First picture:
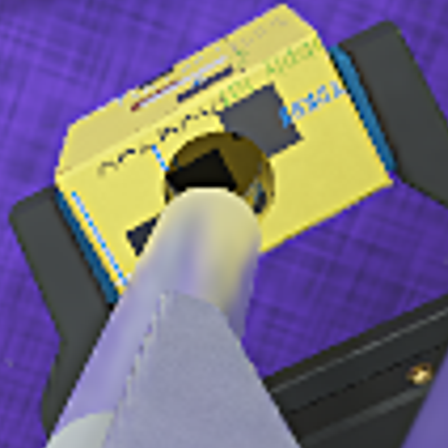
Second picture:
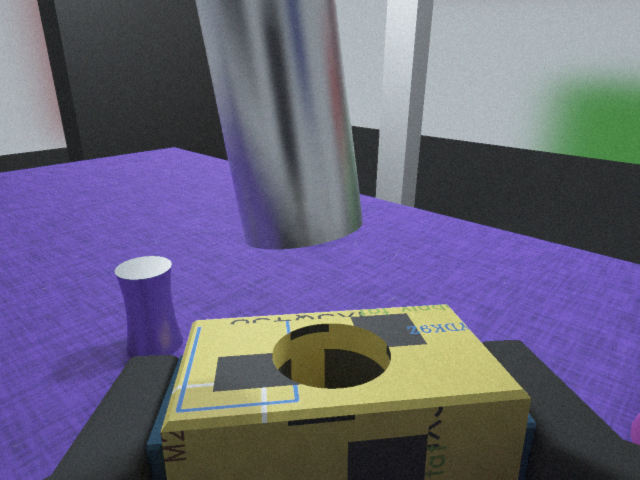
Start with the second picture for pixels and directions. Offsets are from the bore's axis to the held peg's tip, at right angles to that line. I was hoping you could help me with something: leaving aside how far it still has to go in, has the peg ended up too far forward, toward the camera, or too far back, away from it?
forward
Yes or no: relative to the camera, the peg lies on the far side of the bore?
No
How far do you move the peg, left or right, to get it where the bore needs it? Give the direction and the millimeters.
4.0 mm right
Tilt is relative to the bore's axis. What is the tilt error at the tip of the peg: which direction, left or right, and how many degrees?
Right, 8°
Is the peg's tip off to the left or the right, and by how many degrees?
The right, 8°
